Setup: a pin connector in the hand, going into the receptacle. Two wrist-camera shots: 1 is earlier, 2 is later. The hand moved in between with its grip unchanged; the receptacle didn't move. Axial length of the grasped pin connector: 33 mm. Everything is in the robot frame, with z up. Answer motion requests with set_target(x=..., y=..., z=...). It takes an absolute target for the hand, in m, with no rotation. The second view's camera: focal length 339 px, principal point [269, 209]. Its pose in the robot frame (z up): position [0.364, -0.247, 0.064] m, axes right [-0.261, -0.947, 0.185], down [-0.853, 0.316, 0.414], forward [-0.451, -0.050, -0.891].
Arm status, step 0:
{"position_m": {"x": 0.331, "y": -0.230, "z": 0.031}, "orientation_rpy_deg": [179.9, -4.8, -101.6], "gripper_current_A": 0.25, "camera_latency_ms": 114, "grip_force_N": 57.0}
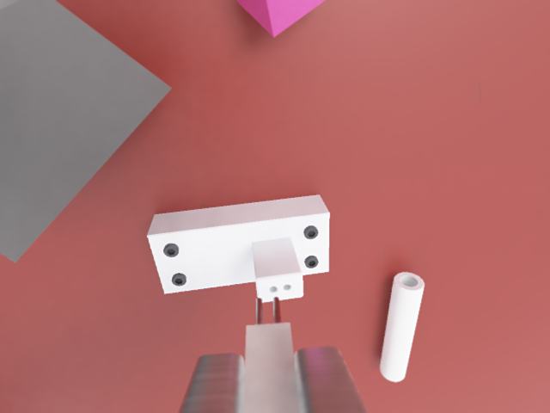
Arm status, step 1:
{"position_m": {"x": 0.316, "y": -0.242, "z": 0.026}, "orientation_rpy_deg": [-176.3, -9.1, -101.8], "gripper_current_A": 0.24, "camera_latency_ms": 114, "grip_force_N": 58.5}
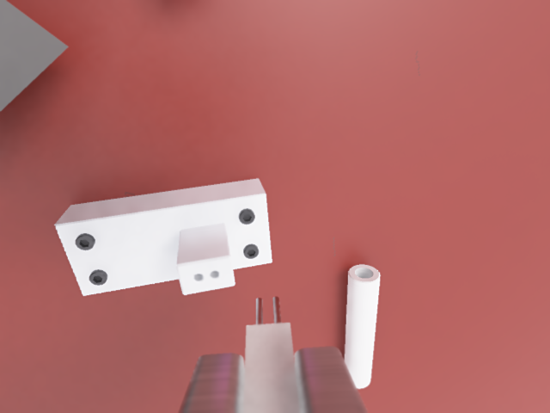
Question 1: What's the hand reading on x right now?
0.316
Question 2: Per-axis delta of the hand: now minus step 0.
{"x": -0.015, "y": -0.012, "z": -0.005}
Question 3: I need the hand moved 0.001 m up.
set_target(x=0.316, y=-0.242, z=0.027)
